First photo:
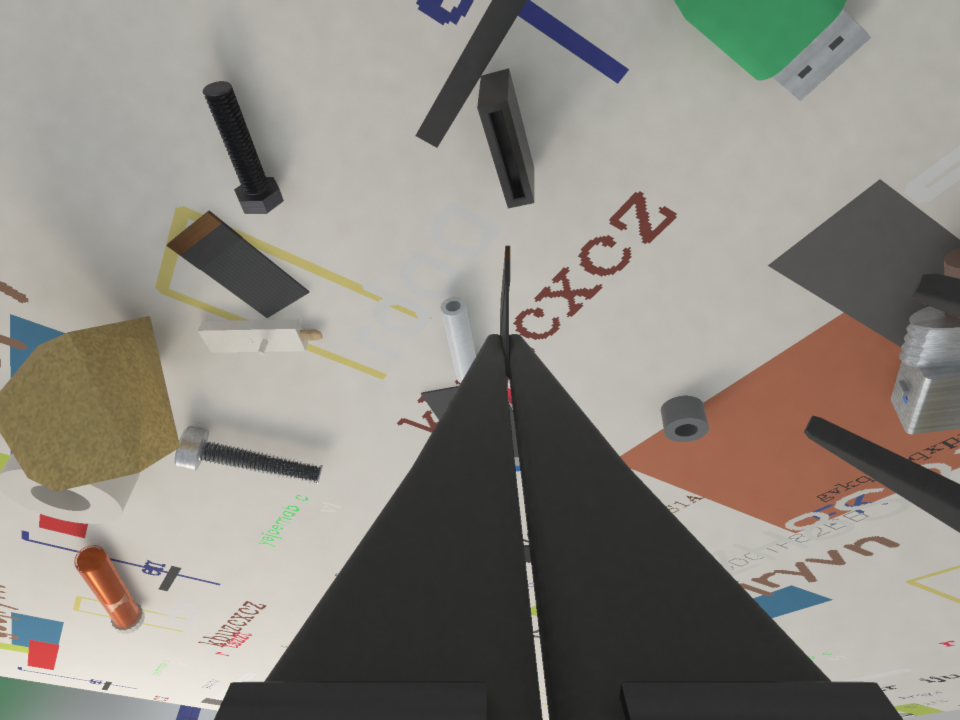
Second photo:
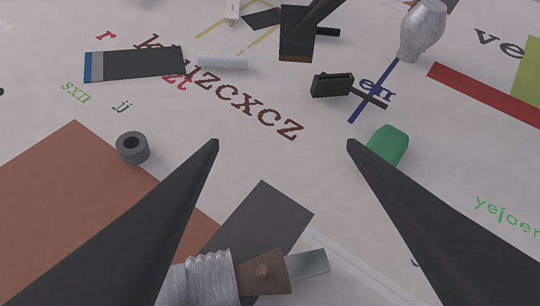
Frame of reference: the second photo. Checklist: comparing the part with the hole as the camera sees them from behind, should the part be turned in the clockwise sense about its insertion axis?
No

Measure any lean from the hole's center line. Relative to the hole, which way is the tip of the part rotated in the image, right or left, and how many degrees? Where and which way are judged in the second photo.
Right, 5 degrees

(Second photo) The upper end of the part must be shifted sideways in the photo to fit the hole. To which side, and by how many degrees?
Right, 5°

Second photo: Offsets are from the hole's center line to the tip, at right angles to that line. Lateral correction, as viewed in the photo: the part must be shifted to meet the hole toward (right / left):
Right

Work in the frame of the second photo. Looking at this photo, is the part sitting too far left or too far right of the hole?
It's sitting too far left.

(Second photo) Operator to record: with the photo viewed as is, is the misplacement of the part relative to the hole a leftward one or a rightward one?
Leftward

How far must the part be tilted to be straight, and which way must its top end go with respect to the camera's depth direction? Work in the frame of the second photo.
2 degrees, top end away from the camera

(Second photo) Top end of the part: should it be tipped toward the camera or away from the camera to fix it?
away

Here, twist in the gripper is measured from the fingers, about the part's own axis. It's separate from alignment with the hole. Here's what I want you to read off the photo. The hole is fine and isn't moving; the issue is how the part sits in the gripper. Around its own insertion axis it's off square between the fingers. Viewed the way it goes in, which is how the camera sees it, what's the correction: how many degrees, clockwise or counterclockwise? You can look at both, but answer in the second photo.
2 degrees counterclockwise

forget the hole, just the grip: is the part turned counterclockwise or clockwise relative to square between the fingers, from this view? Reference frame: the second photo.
clockwise

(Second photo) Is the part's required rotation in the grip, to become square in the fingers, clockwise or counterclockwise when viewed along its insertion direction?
Counterclockwise
